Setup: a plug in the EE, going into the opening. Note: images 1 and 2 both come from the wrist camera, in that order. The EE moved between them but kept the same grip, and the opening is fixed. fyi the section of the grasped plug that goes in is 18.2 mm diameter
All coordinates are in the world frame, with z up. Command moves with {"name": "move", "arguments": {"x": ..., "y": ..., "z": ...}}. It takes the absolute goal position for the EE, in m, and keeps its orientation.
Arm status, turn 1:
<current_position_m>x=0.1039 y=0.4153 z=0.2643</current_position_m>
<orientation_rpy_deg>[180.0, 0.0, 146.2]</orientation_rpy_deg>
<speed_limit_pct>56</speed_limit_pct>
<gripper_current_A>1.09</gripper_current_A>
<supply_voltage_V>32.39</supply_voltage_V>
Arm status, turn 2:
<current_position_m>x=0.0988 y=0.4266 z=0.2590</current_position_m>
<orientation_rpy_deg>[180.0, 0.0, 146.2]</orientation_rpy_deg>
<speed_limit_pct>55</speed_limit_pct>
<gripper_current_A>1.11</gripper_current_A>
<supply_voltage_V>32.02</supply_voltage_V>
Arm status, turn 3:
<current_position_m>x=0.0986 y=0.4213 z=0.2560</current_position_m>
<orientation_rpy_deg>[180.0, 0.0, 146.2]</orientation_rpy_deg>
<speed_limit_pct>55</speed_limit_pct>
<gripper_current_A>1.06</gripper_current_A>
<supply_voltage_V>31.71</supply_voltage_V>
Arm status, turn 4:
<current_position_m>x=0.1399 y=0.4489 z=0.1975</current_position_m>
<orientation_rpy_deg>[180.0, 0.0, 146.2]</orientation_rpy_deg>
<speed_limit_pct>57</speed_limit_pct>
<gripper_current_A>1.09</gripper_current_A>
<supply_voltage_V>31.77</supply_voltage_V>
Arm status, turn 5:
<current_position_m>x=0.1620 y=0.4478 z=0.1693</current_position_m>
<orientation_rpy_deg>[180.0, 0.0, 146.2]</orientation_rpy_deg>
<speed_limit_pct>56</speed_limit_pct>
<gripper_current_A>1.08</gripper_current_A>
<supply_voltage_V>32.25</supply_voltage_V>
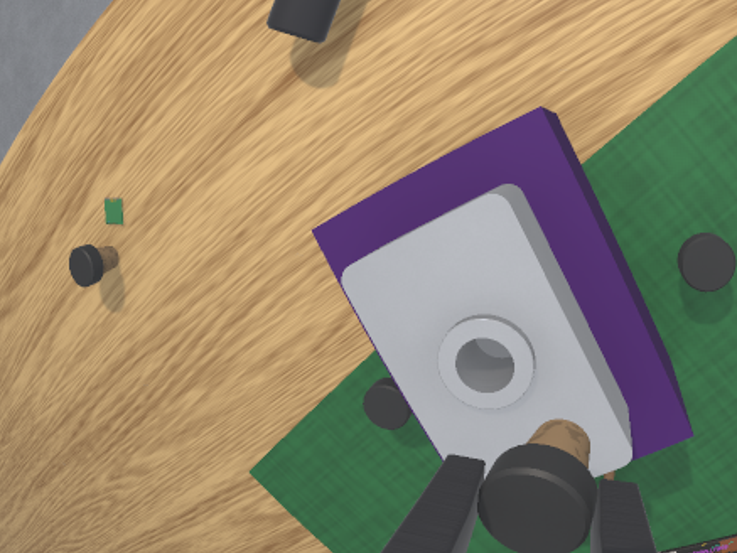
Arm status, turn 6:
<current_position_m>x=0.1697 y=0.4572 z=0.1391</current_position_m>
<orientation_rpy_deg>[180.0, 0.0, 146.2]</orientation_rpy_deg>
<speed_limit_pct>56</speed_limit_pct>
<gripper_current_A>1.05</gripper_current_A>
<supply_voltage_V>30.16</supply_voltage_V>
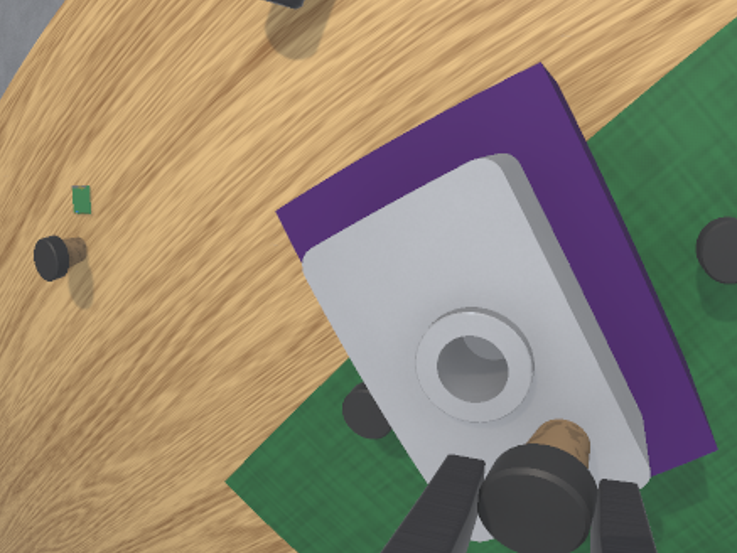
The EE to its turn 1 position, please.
{"name": "move", "arguments": {"x": 0.1039, "y": 0.4153, "z": 0.2643}}
